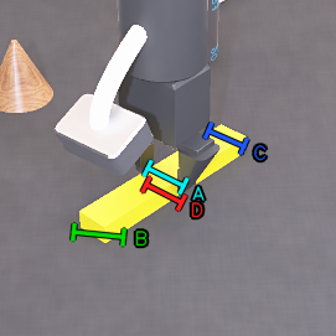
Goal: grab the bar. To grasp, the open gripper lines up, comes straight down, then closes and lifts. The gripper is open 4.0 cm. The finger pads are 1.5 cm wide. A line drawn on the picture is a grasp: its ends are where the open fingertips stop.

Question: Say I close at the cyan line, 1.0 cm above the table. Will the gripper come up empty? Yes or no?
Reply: No
